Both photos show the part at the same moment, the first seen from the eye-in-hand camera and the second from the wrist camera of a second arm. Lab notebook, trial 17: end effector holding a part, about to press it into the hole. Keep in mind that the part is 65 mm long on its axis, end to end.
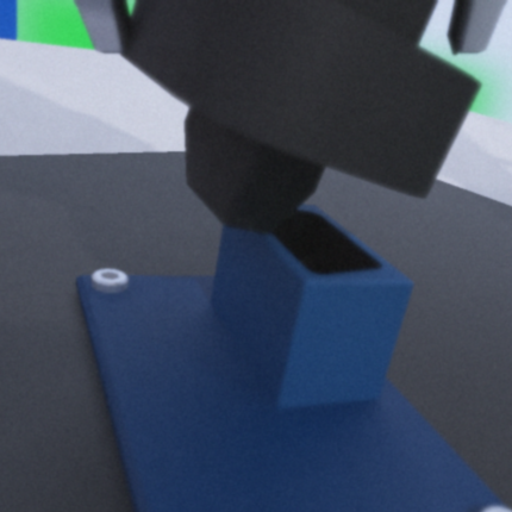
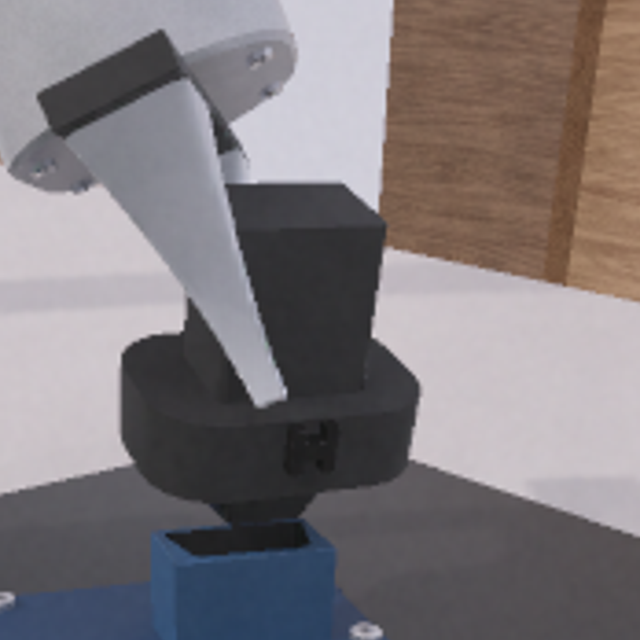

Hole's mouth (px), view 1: x=311, y=236
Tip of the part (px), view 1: x=228, y=209
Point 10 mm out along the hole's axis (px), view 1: x=324, y=178
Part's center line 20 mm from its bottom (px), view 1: x=273, y=93
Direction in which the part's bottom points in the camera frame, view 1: [-0.38, 0.87, 0.31]
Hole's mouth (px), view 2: x=243, y=539
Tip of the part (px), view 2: x=258, y=509
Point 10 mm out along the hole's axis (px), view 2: x=244, y=492
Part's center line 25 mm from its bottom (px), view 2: x=269, y=404
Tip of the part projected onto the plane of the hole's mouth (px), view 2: x=258, y=515
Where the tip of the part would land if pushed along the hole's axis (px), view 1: x=227, y=216

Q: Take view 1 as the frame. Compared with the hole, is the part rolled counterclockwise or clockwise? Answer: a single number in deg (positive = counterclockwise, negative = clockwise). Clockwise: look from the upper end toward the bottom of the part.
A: 3

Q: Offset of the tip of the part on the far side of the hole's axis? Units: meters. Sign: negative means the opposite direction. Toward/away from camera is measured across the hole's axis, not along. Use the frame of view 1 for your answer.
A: 0.002

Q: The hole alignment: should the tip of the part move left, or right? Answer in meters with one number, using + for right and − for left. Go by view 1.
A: 0.015

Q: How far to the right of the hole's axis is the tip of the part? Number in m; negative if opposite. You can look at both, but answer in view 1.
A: -0.015

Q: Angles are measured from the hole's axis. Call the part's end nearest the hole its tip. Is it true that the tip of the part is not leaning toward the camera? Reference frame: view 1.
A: No

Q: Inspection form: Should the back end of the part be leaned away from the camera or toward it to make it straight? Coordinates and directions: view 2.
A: The back end should be leaned 12° away from the camera.

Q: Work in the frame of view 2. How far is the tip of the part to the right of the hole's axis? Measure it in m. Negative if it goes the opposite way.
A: 0.003

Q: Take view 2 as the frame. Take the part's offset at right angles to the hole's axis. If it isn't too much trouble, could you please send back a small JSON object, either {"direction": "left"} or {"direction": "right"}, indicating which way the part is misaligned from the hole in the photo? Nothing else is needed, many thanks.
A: {"direction": "right"}

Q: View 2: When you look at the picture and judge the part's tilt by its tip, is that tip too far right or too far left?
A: The tip is too far left.

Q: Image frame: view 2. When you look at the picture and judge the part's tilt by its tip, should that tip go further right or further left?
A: The tip should go further right.

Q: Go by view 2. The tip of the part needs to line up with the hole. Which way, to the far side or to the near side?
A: Near side

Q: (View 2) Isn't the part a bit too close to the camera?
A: No
